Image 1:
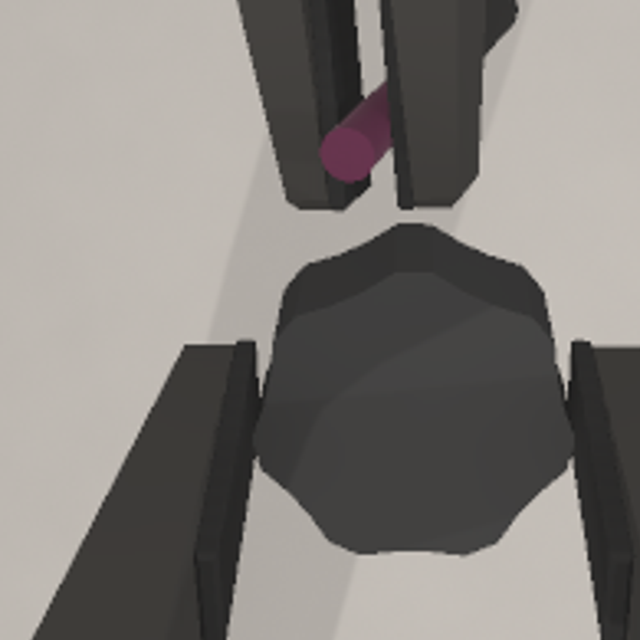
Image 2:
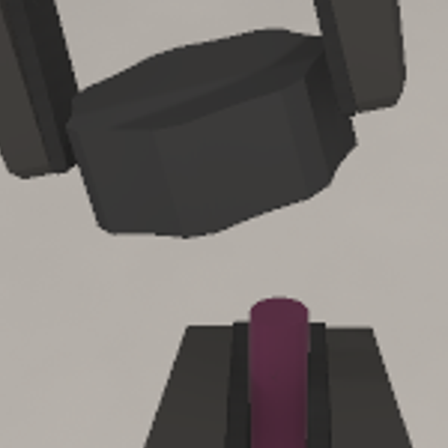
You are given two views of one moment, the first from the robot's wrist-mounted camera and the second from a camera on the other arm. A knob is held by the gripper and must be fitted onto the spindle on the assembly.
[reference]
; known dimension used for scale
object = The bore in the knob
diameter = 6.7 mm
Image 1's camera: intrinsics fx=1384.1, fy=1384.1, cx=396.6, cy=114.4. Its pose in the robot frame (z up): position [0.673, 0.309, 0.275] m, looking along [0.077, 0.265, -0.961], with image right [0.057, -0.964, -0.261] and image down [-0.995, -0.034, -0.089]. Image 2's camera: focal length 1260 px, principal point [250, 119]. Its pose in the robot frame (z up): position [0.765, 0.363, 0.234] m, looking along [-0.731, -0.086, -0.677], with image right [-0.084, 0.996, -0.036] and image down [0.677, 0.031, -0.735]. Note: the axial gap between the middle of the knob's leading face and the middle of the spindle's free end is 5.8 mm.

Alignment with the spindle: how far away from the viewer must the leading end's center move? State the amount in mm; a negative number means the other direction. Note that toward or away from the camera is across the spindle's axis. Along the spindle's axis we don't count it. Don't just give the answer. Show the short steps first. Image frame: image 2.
Image 2: leading end at [224, 177], spindle at [279, 311]
Image 1: leading end at [413, 362], spindle at [347, 155]
Let g be the gap along the axis, d the offset away from image 2's camera, and s the offset to the right in image 2
s ≈ -6.2 mm
In image 2 it looks 16.2 mm out along the axis: 0.87 g + 0.5 d + 0.01 s = 16.2
In image 1 it looks 21.3 mm across the axis (right is positive): 0.76 d - 0.65 s = 21.3
Solving: g = 5.6 mm, d = 22.7 mm
Answer: -22.7

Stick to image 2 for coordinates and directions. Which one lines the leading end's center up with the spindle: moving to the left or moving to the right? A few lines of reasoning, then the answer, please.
Leading end at [224, 177], spindle at [279, 311]
Gap along the axis ≈ 5.8 mm
Pushed straight on, it lands at [225, 220]
Its miss has a component of 53.6 px to the left
Scale that way ≈ 8.65 px/mm
Offset = 53.6 / 8.65 = 6.2 mm
Answer: Right
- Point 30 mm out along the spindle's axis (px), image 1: [250, 255]
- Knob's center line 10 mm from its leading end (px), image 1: [413, 407]
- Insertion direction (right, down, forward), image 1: [0.26, -0.28, 0.92]
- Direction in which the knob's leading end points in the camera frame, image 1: [0.01, -0.30, 0.95]
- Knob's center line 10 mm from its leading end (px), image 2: [203, 102]
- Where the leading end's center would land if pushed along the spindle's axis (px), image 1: [426, 339]

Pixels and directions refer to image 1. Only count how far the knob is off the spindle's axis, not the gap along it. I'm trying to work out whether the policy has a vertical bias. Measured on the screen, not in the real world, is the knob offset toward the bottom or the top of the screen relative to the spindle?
Bottom

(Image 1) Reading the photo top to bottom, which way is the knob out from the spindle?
Toward the bottom
